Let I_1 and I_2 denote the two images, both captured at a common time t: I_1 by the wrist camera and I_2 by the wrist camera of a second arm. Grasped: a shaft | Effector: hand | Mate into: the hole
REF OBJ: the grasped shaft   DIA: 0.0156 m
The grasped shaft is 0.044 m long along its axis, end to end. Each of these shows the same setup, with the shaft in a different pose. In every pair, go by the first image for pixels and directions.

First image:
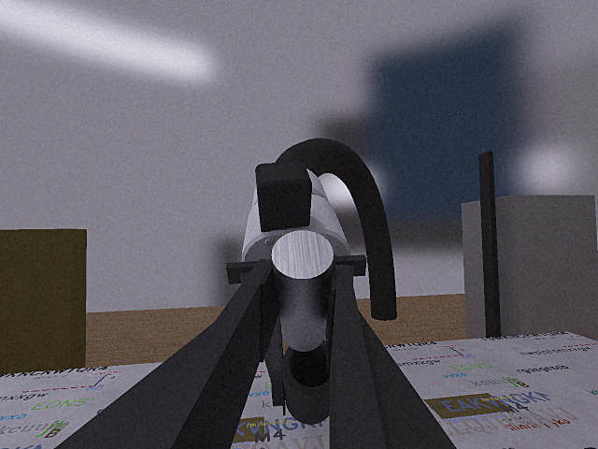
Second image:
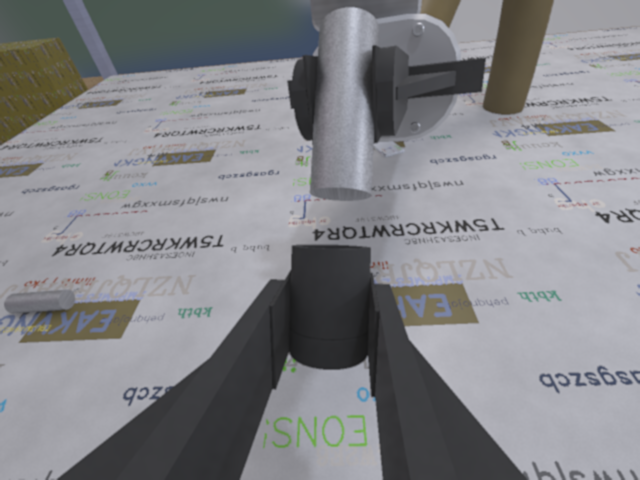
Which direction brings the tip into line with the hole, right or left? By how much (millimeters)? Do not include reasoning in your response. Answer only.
right, 3.0 mm
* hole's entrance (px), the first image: (311, 363)

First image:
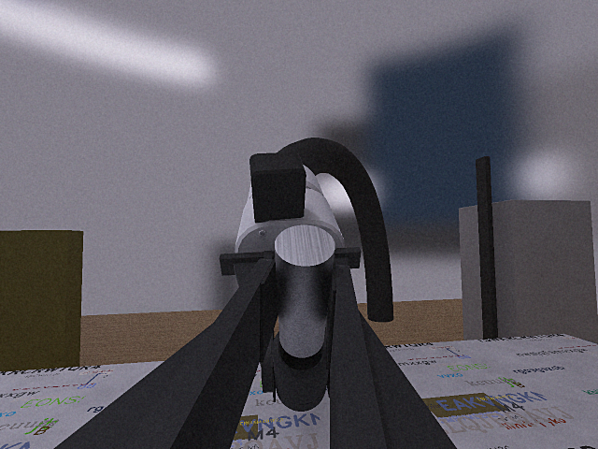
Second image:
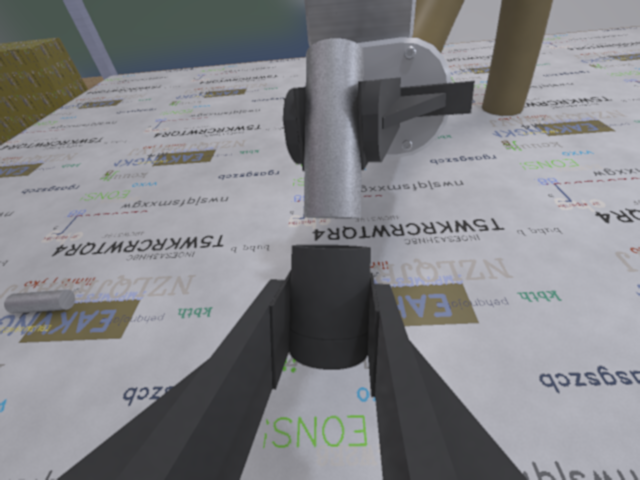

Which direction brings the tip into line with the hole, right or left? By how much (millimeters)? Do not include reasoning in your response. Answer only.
0.0 mm
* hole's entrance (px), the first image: (301, 347)

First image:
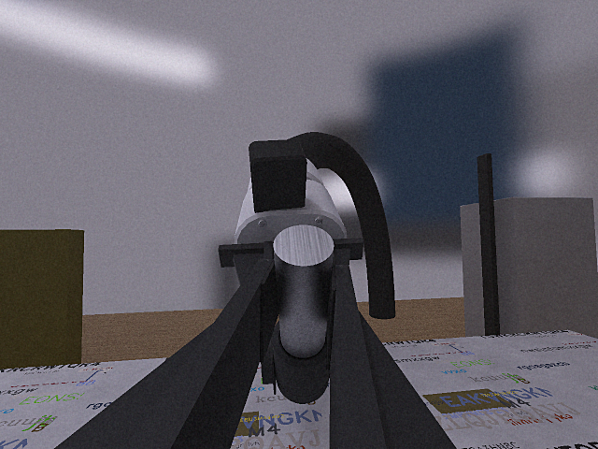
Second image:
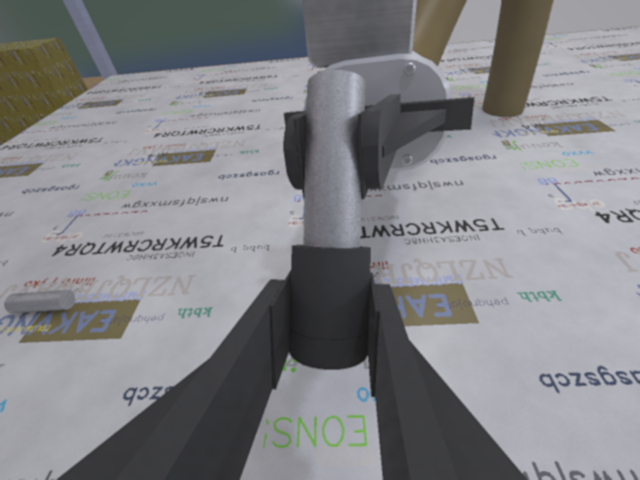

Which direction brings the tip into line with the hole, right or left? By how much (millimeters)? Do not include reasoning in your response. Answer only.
0.0 mm
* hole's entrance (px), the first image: (303, 336)

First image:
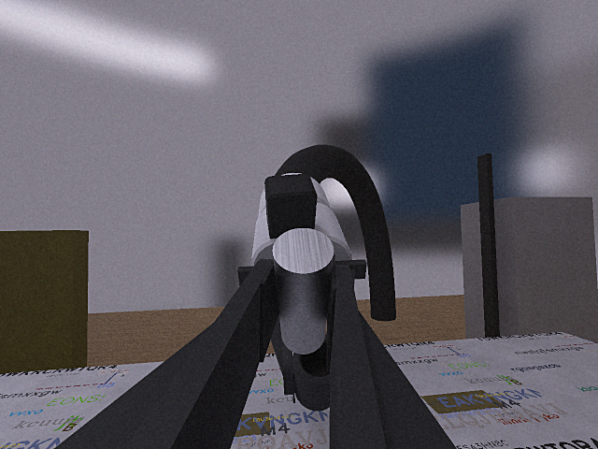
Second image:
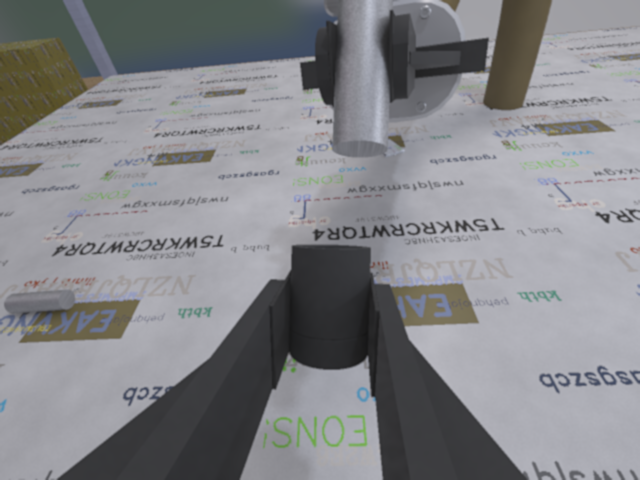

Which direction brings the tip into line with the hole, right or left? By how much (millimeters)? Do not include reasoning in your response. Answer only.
right, 6.3 mm
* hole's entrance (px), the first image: (318, 356)

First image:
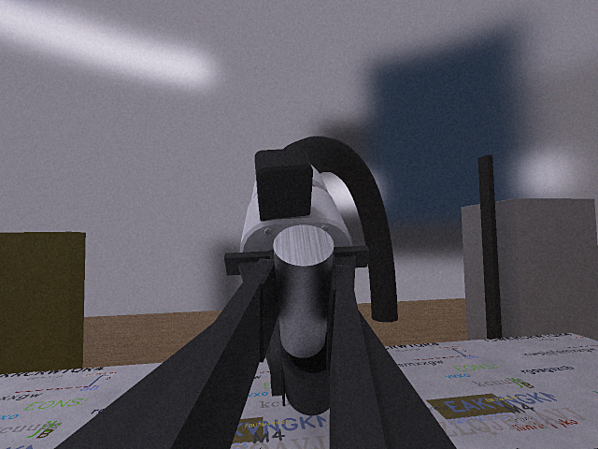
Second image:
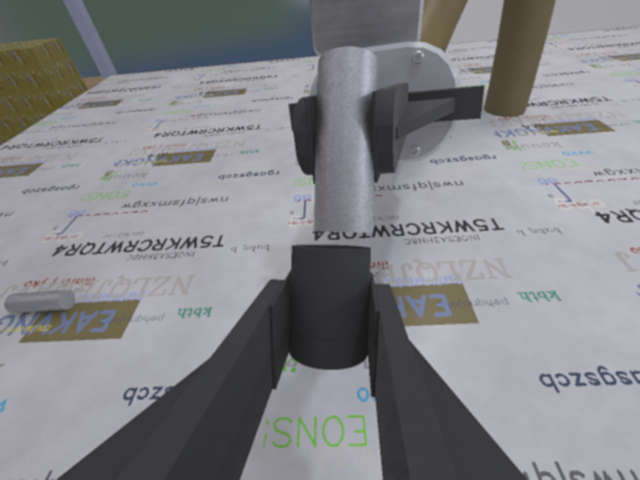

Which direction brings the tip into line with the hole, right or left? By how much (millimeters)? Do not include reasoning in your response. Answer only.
right, 3.5 mm
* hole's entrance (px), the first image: (312, 349)

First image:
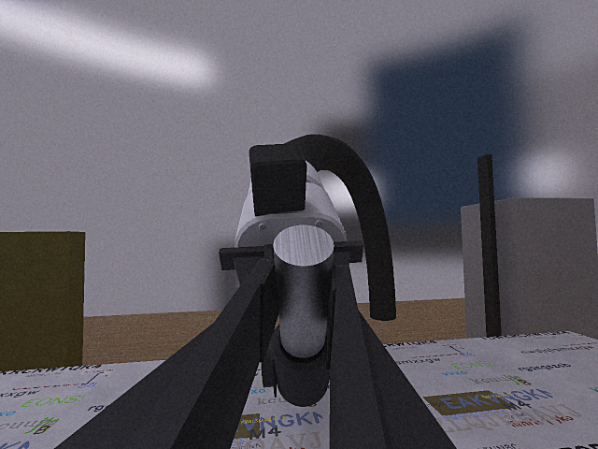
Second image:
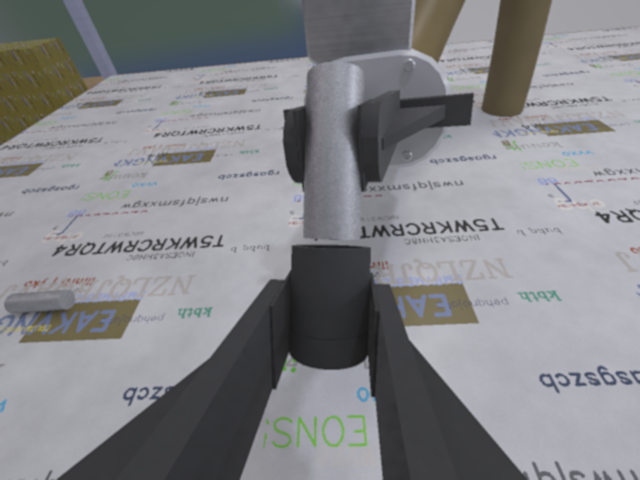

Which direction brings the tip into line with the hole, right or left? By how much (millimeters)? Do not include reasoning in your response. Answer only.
0.0 mm
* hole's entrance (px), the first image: (302, 339)
